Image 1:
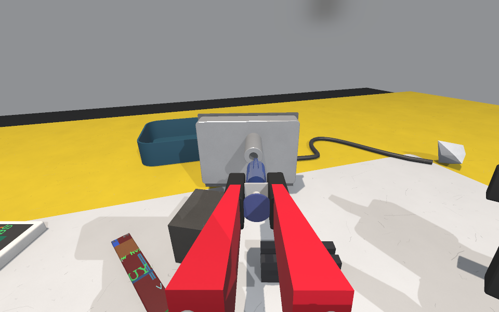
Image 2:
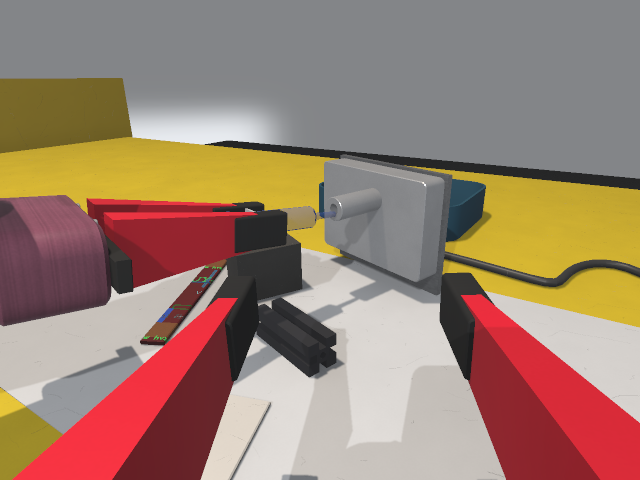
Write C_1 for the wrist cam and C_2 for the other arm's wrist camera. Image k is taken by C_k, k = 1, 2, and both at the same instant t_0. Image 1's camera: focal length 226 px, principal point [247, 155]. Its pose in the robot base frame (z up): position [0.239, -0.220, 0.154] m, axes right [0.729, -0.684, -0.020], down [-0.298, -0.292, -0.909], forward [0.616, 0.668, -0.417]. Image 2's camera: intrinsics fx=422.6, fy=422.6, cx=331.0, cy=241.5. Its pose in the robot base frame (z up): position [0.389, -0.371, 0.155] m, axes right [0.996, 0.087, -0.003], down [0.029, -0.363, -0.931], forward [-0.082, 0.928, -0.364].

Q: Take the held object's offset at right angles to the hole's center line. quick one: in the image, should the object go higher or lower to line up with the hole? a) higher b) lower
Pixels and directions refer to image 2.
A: a
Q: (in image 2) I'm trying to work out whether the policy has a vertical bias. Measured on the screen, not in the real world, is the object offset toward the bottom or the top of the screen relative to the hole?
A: Bottom
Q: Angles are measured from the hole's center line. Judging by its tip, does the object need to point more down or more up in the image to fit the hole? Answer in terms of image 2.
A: up
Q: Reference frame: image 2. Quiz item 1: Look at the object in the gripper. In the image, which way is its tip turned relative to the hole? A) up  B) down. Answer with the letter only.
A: B
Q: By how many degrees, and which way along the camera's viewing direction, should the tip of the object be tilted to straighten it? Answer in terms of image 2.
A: 2.2° toward the camera
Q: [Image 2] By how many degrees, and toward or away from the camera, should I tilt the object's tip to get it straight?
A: 2.2 degrees, toward the camera.
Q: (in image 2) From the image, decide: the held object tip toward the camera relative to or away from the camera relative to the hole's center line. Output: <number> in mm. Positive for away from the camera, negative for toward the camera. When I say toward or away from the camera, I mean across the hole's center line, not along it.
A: -1
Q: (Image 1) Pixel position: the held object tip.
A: [255, 159]
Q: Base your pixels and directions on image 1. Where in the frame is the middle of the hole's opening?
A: [253, 156]
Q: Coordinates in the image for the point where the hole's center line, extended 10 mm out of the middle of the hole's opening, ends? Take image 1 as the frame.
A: [253, 161]
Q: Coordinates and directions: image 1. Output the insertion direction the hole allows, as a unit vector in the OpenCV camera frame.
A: [0.02, -0.42, 0.91]
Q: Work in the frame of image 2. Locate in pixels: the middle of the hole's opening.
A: [333, 209]
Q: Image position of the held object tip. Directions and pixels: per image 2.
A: [334, 214]
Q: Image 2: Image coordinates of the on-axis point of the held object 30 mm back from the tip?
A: [299, 218]
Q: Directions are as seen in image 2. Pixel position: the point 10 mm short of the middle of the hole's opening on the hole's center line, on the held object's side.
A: [322, 212]
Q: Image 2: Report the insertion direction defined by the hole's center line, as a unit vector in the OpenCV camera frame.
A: [0.76, -0.24, 0.60]
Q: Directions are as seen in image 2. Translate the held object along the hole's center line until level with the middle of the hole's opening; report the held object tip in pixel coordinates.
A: [335, 213]
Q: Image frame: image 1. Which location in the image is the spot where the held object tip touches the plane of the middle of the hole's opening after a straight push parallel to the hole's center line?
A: [255, 159]
